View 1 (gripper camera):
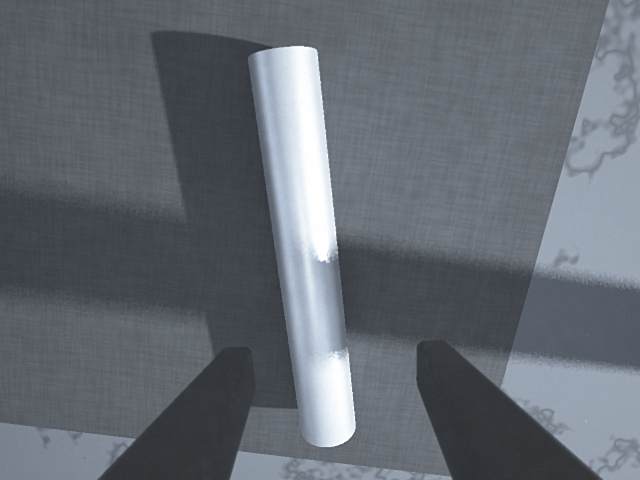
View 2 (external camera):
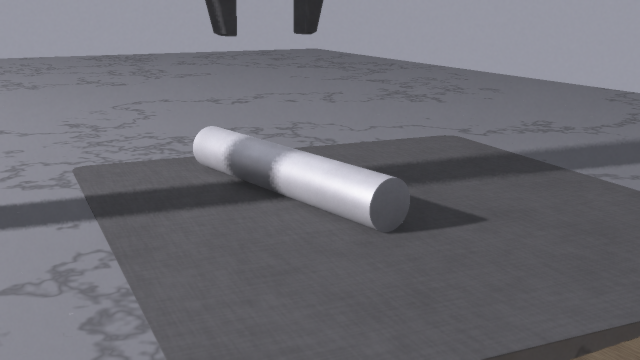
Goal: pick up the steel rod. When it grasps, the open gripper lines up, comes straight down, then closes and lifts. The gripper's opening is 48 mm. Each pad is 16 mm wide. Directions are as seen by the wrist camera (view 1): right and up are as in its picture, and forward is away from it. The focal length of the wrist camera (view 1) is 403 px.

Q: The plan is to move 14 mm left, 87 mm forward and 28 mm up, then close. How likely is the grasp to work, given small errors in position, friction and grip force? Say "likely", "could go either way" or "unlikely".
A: likely
